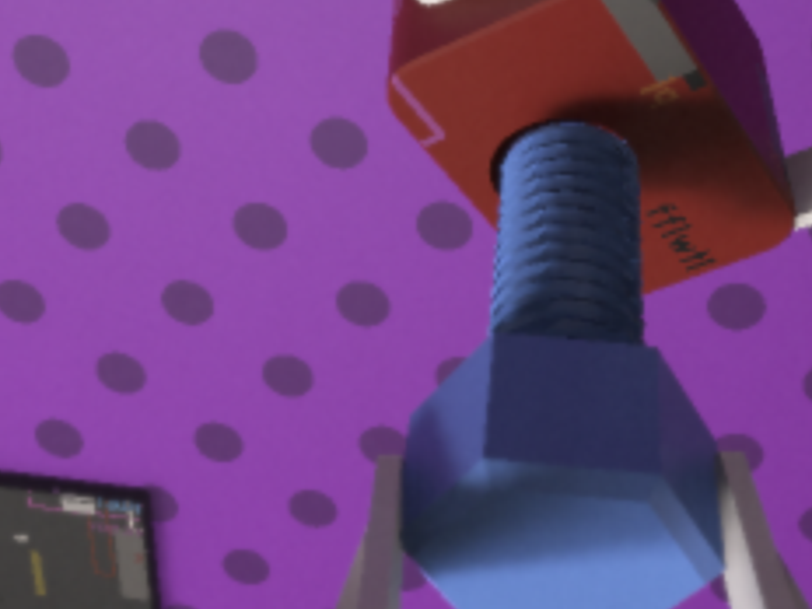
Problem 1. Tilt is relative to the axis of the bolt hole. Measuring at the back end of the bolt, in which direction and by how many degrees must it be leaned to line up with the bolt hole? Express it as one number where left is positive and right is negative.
-3°

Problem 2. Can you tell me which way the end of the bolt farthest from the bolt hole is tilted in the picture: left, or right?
Left

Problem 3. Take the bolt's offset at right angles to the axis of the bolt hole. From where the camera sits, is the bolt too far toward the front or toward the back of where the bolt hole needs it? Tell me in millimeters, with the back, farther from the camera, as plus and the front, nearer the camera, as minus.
-4.6 mm

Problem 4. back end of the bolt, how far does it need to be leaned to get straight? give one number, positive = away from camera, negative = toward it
+4°

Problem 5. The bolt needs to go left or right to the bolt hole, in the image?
Left

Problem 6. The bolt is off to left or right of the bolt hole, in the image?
Right

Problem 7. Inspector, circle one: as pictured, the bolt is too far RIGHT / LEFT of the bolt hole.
Right
